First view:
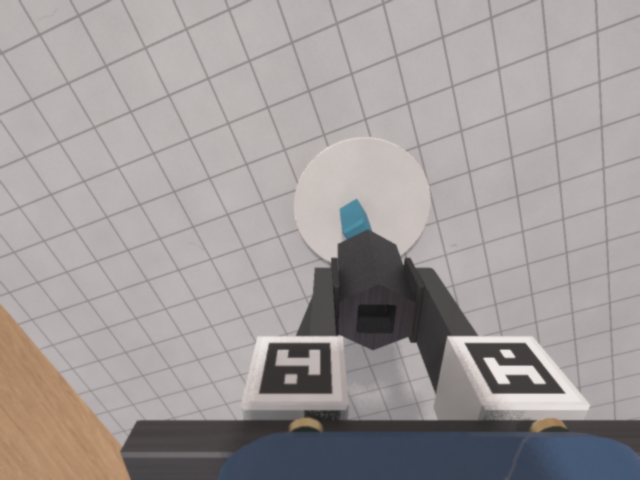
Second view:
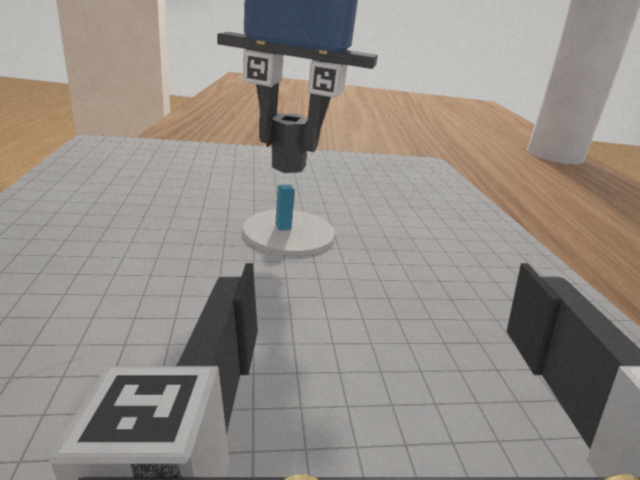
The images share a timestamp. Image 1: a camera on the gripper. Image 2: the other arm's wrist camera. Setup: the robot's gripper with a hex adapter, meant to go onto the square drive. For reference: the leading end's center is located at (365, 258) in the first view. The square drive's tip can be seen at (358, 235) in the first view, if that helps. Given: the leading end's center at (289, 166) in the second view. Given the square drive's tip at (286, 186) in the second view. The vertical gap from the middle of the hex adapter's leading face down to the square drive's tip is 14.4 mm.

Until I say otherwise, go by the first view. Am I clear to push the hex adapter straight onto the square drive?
Not yet. Swing the hex adapter's tail end 2° to the right and 5° toward the viewer, pivoting on its leading end. Turn it 32° anticlockwise, as seen from its tail end. Move the hex adapter 1 mm to the left and 3 mm toward the viewer. Then push it straight on.
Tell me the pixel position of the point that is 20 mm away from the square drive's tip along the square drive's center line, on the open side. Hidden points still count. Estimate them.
(363, 259)
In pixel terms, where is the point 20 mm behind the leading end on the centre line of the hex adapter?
(371, 294)
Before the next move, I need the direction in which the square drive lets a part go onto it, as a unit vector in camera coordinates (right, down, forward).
[0.02, -0.39, 0.92]
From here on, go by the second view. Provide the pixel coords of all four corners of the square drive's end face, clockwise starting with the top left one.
(279, 184), (290, 184), (294, 188), (282, 189)
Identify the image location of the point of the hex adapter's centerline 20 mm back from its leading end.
(290, 136)
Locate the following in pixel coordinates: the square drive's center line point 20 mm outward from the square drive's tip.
(288, 156)
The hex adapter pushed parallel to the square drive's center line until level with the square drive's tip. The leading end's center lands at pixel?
(287, 188)
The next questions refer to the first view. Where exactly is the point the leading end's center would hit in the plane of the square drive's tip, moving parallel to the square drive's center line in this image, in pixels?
(361, 241)
